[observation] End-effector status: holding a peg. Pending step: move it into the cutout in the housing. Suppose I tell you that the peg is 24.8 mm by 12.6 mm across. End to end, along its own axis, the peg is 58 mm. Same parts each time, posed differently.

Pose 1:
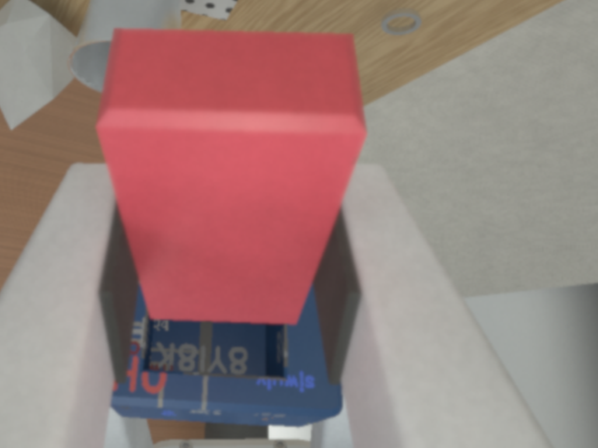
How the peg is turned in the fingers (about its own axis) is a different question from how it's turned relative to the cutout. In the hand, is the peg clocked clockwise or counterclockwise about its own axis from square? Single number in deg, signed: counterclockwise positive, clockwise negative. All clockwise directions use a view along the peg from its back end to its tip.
-2

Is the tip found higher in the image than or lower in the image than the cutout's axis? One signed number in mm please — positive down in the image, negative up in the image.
-4

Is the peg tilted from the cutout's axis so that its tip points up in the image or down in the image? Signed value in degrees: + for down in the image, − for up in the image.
+5

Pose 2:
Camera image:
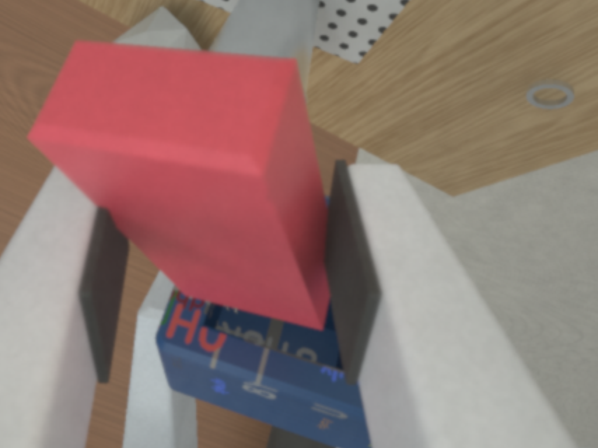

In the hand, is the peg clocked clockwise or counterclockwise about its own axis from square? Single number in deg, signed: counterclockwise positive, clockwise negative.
-17

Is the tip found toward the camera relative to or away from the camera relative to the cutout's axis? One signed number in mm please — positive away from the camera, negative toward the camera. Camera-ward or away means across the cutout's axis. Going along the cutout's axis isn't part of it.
0

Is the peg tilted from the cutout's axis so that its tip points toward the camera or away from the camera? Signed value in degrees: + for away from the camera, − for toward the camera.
+7

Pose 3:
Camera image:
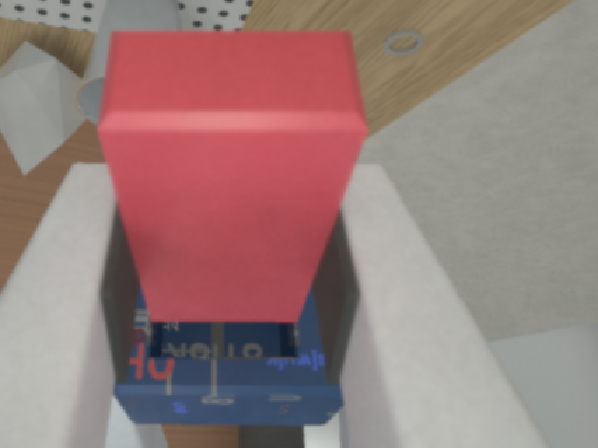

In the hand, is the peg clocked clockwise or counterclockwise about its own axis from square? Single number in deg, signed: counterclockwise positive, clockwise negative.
0

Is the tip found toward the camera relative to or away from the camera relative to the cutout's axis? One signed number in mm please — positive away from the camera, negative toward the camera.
0

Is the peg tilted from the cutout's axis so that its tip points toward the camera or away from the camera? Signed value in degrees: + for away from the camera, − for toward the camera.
0

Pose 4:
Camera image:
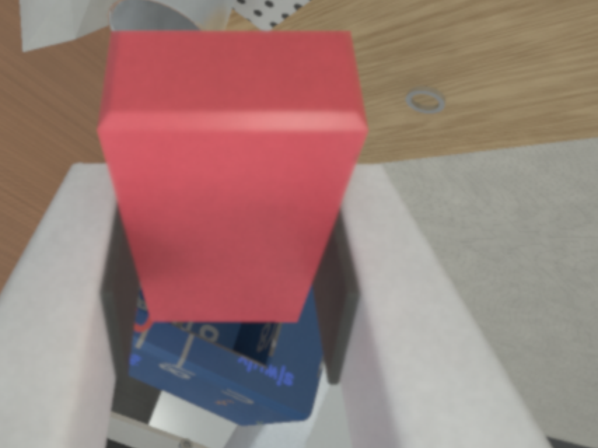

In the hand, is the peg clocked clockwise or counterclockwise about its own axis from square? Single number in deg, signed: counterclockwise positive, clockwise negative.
0

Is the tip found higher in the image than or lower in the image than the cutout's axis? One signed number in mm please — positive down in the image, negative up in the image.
+1

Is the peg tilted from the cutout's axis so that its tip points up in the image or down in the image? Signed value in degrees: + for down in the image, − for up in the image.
+7

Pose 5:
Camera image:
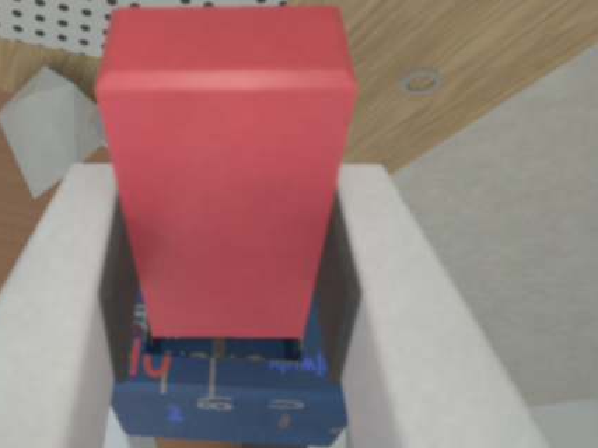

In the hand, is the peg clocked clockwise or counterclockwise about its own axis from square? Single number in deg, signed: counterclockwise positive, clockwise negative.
0

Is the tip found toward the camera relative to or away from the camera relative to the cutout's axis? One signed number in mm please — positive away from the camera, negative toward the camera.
-2

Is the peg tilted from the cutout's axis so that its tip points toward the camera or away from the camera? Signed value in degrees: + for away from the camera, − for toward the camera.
-3

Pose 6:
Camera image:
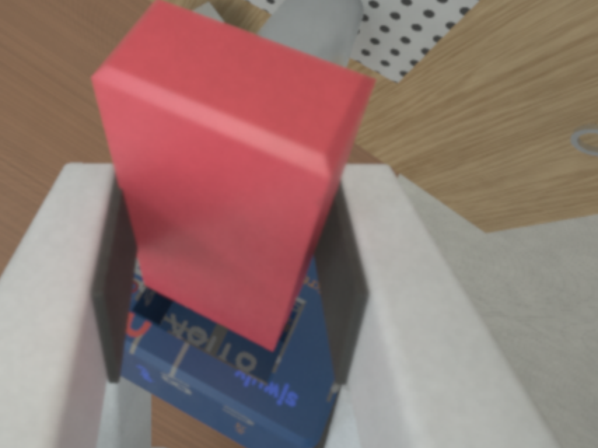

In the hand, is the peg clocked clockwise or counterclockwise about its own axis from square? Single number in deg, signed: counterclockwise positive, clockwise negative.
-27

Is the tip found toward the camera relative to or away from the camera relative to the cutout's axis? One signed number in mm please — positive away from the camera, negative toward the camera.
0

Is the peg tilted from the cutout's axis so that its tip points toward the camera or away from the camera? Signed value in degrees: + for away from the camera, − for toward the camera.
0

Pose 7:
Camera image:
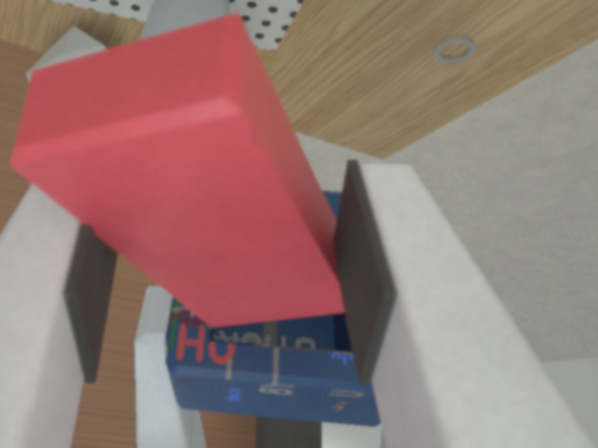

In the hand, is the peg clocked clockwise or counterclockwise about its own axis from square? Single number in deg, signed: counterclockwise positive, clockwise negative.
0

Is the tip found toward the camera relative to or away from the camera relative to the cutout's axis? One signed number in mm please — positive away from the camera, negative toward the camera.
-2

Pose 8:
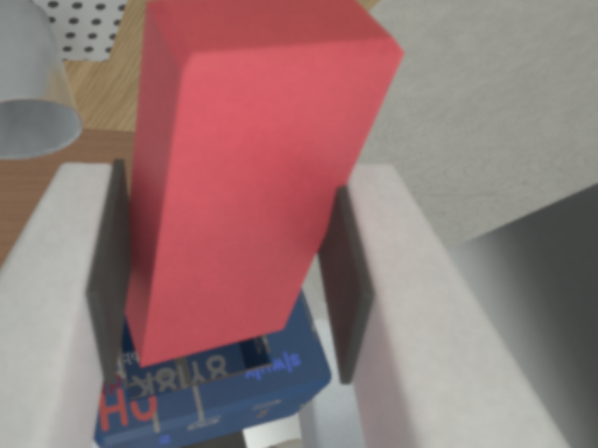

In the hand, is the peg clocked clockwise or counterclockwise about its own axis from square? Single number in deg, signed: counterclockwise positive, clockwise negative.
+20

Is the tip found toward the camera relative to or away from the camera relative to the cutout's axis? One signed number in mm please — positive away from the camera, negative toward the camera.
-2

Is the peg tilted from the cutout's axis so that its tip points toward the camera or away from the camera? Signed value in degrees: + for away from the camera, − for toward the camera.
-14
